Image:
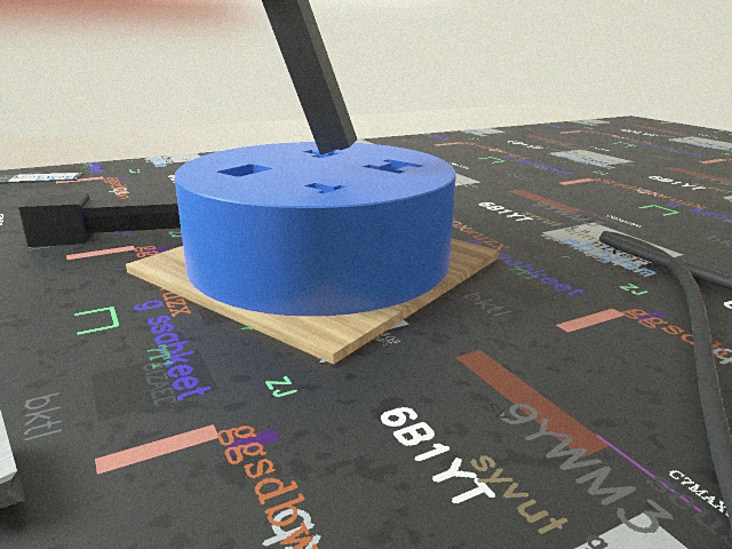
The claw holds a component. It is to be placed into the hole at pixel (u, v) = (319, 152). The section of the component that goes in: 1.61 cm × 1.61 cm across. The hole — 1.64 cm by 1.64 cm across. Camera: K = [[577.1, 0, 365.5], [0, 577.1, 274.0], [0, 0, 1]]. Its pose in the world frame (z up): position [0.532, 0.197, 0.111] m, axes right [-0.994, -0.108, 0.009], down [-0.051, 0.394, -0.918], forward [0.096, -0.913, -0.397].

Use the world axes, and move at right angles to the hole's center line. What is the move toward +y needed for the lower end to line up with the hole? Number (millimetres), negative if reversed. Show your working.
Move to the right ≈ -8.8 mm, along [-0.99, -0.17, 0.00]
Move away from the viewer ≈ 39.5 mm, along [0.17, -0.99, 0.00]
y: -8.8 × -0.17 + 39.5 × -0.99 = -37.6 mm
Answer: -37.6
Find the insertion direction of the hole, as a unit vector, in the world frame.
[0.00, 0.00, -1.00]
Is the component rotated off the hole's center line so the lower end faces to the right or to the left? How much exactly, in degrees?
right, 20°
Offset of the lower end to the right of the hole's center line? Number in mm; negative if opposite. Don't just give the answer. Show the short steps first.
Lower end at [337, 148], hole at [319, 152]
Gap along the axis ≈ 9.9 mm
Pushed straight in, it lands at [338, 170]
Its miss has a component of 17.9 px to the right
Scale that way ≈ 2.04 px/mm
Offset = 17.9 / 2.04 = 8.8 mm
Answer: 8.8
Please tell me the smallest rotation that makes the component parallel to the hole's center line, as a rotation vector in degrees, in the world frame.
[0, -20, 0]
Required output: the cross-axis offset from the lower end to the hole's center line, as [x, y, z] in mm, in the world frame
[15.4, -37.4, 0.0]
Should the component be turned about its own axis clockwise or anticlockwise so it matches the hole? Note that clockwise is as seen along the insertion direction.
clockwise
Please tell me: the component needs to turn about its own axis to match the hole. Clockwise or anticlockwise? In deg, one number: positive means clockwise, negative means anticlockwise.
26
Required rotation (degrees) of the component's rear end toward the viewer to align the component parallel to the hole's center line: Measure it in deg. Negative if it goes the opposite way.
3
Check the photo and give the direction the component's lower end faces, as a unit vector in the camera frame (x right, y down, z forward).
[0.33, 0.88, 0.34]
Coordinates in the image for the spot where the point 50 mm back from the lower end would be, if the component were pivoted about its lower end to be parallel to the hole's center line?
[336, 28]
